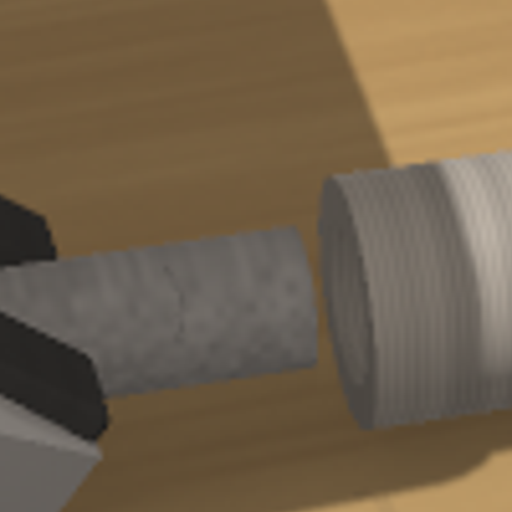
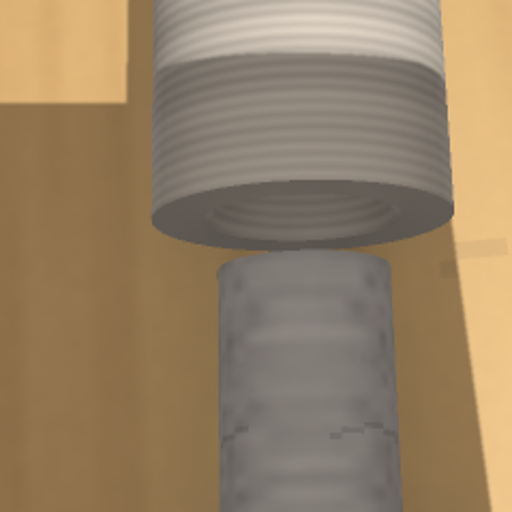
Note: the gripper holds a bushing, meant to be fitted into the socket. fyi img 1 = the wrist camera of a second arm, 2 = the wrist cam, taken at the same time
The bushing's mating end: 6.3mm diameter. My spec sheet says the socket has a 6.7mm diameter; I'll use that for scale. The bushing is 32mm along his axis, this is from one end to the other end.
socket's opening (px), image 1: [346, 303]
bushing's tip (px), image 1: [302, 297]
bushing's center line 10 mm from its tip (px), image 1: [80, 329]
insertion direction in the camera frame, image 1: [0.97, -0.17, 0.15]
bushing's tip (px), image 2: [304, 268]
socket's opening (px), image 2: [303, 218]
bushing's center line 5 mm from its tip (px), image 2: [308, 410]
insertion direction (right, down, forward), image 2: [-0.03, -0.92, 0.40]
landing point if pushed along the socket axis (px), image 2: [302, 214]
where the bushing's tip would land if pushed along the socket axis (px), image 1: [346, 290]

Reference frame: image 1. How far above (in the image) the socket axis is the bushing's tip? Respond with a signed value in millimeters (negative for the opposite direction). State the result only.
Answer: 1

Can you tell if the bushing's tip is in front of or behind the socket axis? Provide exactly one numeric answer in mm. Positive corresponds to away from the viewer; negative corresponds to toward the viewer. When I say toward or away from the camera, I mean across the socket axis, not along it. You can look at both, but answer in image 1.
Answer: 0

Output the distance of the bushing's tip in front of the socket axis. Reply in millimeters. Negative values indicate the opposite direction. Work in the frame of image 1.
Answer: 0

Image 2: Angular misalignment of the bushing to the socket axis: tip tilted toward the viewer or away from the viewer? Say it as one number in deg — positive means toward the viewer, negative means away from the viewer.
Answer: 0

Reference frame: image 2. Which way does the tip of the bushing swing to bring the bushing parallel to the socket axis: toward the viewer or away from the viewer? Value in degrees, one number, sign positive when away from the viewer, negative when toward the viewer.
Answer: 0
